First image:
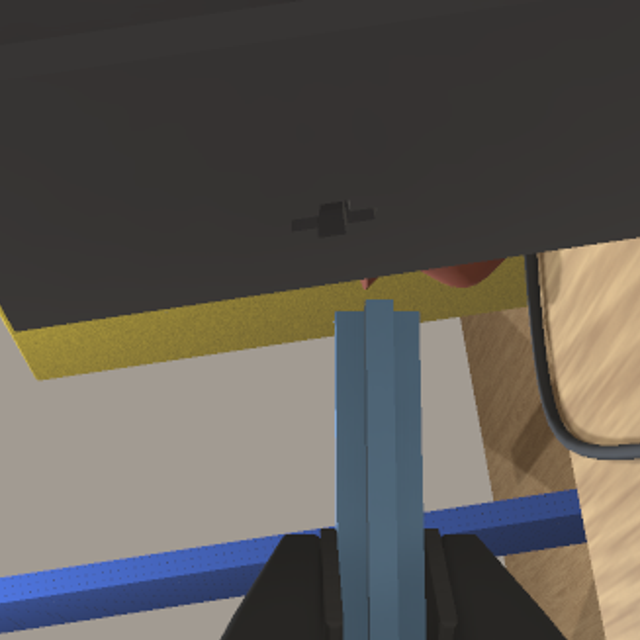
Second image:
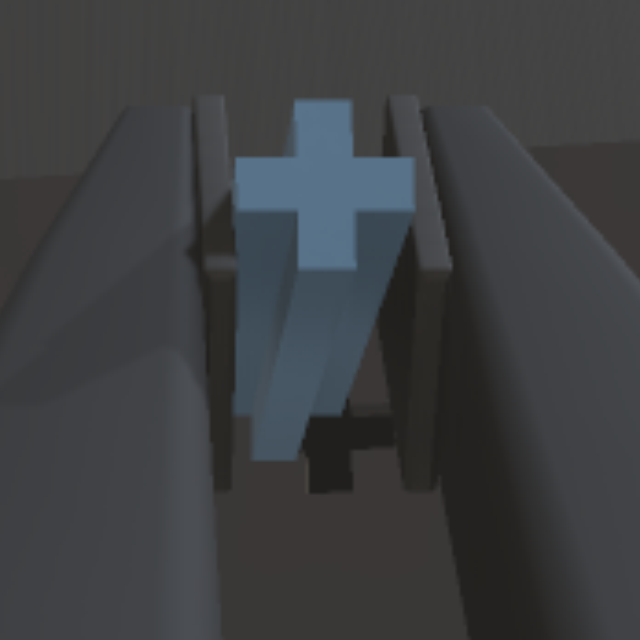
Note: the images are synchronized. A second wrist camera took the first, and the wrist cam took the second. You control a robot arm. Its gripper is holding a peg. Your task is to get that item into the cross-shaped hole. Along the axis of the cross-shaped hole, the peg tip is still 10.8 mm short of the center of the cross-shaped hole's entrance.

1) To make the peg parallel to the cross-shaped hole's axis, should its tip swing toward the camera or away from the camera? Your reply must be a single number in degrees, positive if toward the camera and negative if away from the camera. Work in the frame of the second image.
+5

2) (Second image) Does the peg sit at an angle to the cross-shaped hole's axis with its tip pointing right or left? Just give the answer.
left

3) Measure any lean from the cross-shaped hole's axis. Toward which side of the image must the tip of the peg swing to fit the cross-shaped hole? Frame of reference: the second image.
Right

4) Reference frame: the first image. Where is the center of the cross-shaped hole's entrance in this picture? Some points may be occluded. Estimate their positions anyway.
(333, 219)

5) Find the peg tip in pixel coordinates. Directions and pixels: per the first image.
(376, 315)

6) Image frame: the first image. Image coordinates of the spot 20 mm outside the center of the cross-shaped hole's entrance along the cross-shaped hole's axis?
(366, 411)

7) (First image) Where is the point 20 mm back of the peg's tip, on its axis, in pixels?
(379, 512)

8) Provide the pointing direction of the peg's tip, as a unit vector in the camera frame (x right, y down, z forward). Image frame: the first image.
[0.00, -0.98, 0.19]

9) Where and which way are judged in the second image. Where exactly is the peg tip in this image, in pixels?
(272, 394)

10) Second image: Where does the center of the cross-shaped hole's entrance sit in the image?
(327, 428)

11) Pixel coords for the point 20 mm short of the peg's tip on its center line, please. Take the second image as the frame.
(294, 308)

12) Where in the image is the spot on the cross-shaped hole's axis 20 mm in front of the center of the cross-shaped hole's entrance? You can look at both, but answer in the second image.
(299, 335)

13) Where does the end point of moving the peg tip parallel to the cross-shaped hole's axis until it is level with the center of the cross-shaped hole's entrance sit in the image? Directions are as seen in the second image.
(288, 441)

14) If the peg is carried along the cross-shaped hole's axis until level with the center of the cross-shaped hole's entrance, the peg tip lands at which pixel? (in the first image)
(358, 213)
